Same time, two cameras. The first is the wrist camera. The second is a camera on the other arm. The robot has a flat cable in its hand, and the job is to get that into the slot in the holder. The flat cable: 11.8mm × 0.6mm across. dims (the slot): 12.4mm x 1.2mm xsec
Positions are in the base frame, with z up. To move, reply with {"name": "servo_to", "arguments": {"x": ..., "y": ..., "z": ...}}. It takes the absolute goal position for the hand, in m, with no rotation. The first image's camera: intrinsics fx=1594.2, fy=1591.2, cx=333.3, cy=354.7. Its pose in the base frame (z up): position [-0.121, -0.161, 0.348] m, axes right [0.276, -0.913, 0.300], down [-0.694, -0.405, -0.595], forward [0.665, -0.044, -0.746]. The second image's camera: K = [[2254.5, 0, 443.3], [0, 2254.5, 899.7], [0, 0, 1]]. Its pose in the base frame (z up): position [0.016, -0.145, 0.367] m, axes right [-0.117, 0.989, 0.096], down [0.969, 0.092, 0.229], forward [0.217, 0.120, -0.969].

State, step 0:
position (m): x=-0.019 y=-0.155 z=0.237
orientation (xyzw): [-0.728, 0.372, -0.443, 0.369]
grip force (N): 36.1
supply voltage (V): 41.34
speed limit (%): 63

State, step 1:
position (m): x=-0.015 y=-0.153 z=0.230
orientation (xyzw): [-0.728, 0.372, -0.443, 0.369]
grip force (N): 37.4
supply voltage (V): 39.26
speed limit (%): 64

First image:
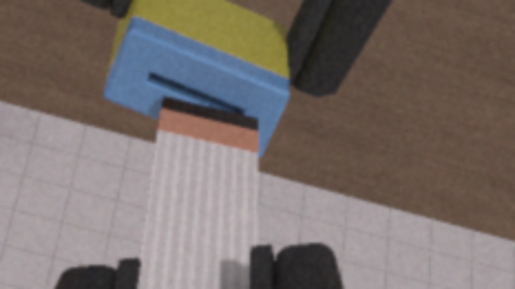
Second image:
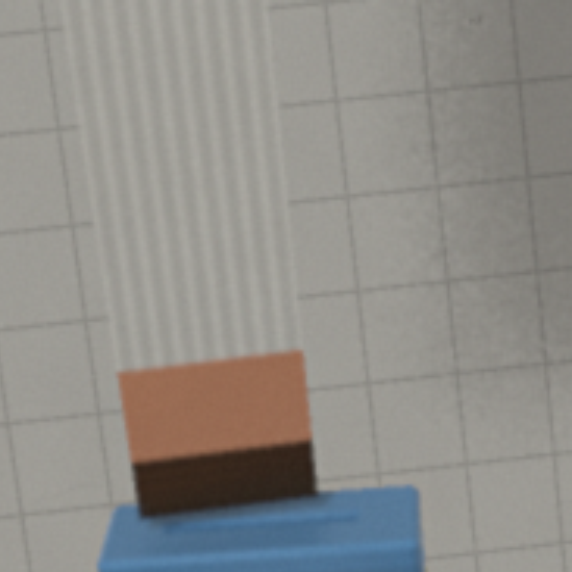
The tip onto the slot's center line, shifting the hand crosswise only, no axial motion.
{"name": "servo_to", "arguments": {"x": -0.015, "y": -0.151, "z": 0.231}}
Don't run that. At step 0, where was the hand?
x=-0.019 y=-0.155 z=0.237
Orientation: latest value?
[-0.728, 0.372, -0.443, 0.369]
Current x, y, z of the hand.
x=-0.015 y=-0.153 z=0.230
